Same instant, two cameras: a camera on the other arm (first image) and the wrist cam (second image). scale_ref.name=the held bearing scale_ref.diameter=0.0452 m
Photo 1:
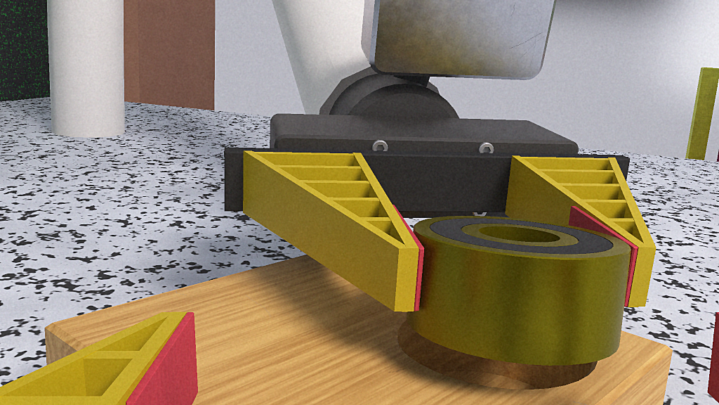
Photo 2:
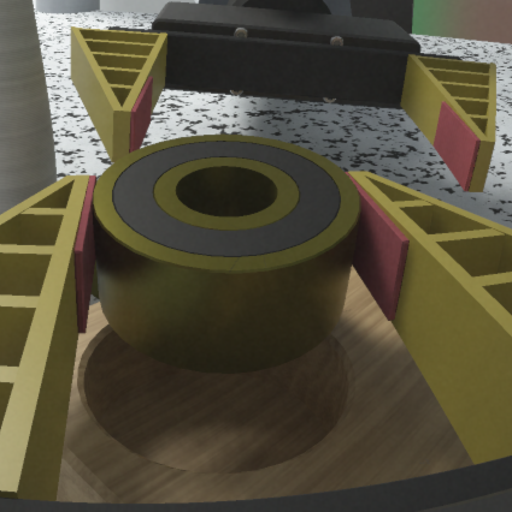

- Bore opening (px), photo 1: (493, 339)
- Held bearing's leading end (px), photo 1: (509, 326)
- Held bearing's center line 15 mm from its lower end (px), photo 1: (516, 259)
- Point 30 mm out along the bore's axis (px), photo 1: (506, 218)
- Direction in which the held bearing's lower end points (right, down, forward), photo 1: [-0.06, 0.99, 0.14]
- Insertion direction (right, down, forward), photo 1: [-0.06, 0.97, 0.24]
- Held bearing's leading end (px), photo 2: (222, 285)
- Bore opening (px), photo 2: (217, 369)
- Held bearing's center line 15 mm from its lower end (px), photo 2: (225, 217)
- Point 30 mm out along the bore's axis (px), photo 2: (227, 219)
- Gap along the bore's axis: 9.3 mm
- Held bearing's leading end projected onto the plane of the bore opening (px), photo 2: (219, 325)
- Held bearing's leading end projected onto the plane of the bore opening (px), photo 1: (505, 365)
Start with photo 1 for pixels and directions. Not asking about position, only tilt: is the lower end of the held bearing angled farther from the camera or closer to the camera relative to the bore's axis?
Closer
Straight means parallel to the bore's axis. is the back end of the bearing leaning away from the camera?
yes
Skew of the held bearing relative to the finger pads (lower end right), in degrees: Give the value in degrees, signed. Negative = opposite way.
-2
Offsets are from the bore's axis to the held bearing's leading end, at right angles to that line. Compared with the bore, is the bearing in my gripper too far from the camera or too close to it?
It's too close to the camera.
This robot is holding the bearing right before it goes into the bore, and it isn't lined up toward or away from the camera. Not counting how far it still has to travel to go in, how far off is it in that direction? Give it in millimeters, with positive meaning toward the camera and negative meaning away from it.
+12.9 mm
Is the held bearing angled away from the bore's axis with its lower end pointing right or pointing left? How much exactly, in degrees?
1° right
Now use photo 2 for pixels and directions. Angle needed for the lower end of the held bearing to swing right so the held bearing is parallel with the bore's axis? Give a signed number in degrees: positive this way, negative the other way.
0
